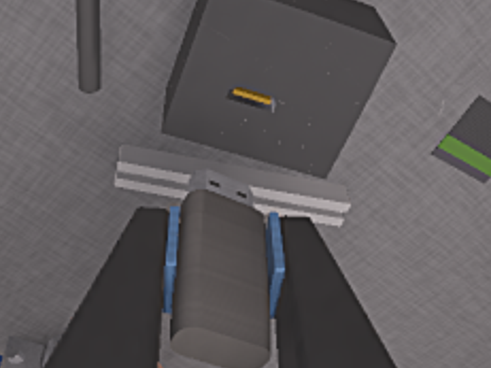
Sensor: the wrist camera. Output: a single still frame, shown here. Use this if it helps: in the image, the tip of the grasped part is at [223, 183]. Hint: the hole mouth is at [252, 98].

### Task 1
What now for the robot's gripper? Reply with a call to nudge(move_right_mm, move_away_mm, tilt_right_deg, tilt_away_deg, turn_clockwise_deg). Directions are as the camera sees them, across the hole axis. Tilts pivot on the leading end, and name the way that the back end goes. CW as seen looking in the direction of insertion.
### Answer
nudge(8.4, 9.0, 1, -1, -7)
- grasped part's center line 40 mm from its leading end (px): [221, 336]
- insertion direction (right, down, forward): [0.05, -0.55, 0.84]
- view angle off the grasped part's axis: 39 degrees
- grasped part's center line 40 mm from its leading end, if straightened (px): [225, 334]
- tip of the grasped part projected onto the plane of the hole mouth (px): [220, 72]
